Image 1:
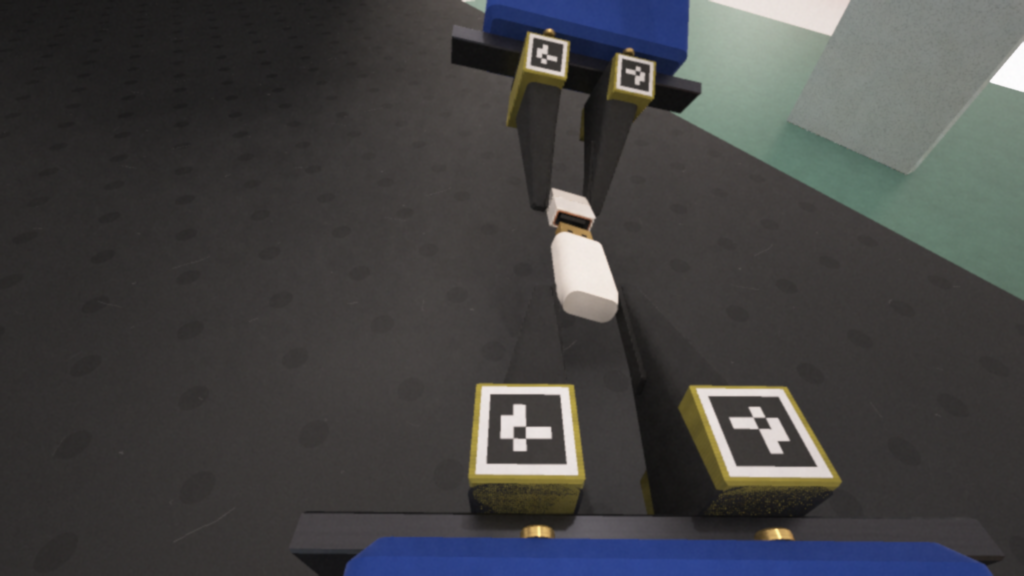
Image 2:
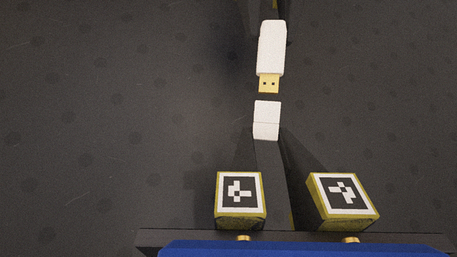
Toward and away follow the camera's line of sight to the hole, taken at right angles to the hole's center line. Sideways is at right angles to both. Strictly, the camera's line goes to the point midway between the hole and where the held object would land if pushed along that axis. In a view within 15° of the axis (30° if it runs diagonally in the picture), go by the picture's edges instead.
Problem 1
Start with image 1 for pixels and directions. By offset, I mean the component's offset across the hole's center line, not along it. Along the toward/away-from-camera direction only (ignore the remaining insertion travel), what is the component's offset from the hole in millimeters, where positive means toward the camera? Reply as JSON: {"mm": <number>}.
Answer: {"mm": -1.3}

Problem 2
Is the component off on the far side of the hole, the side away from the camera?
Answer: Yes

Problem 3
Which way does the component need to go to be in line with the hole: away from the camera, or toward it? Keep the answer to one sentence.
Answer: It needs to go toward the camera.

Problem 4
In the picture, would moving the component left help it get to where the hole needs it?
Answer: No

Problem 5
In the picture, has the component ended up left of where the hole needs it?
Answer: Yes

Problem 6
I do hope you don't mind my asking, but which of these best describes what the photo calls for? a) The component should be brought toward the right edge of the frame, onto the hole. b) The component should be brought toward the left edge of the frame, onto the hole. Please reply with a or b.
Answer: a

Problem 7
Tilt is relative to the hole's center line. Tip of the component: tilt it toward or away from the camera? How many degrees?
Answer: Away, 3°

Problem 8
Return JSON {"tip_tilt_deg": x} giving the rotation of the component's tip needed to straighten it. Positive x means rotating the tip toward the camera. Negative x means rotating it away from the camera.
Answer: {"tip_tilt_deg": -3}

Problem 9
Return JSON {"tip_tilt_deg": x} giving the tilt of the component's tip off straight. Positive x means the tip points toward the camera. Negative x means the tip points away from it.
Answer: {"tip_tilt_deg": 3}

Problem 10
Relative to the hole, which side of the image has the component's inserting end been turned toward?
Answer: Right

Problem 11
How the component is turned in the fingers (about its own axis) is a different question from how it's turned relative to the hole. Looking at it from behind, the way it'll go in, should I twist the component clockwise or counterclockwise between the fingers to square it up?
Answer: counterclockwise
